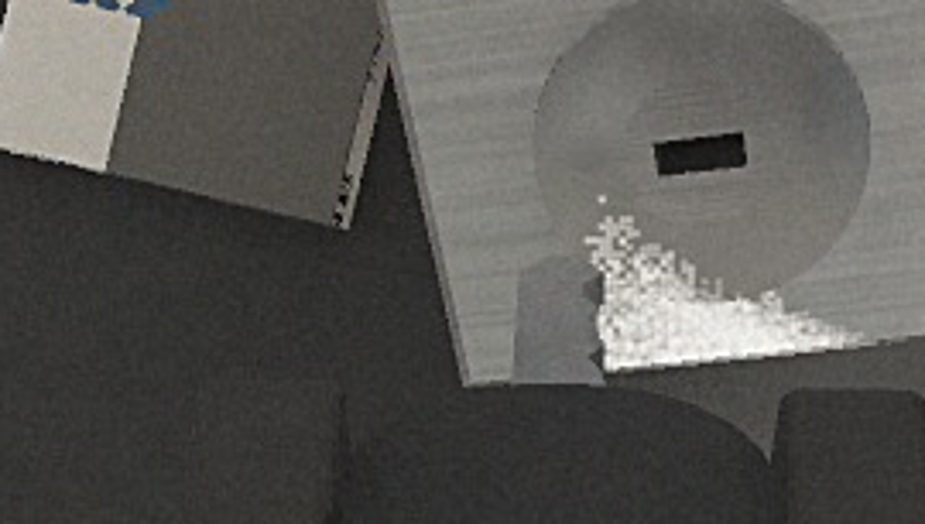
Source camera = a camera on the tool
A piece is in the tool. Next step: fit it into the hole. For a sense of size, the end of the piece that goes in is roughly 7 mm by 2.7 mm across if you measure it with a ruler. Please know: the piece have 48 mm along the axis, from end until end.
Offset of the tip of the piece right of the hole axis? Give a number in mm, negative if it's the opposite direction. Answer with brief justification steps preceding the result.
Tip at (564, 270), hole at (700, 154)
Gap along the axis ≈ 10.7 mm
Pushed straight in, it lands at (575, 212)
Its miss has a component of 115.0 px left
Scale that way ≈ 12.23 px/mm
Offset = 115.0 / 12.23 = 9.4 mm
Answer: -9.4
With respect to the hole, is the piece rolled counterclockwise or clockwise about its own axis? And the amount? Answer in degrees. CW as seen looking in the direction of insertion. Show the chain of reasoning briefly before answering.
Across its tip, its midline runs from (551, 270) to (577, 270)
Matched to the hole, that would run from (551, 272) to (577, 268)
So it's rolled about 11° clockwise
Answer: 11° clockwise
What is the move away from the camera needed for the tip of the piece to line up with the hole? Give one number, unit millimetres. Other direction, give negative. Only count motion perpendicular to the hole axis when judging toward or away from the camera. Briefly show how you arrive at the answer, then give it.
Tip at (564, 270), hole at (700, 154)
Gap along the axis ≈ 10.7 mm
Pushed straight in, it lands at (575, 212)
Its miss has a component of 74.9 px farther from the camera
Scale that way ≈ 11.25 px/mm
Offset = 74.9 / 11.25 = 6.7 mm
Answer: -6.7
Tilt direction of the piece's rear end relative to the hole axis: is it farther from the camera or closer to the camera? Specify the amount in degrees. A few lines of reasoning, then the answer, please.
If it were straight, the piece would be seen about 27° from end-on
It's seen about 26° from end-on
Its rear end leans 27 - 26 = 1° closer to the camera, so its tip points farther from the camera
Answer: 1° closer
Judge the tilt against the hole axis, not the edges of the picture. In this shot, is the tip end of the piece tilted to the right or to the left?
It's tilted to the left.
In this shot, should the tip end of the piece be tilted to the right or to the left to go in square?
It should be tilted to the right.
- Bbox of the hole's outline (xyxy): [652, 131, 747, 177]
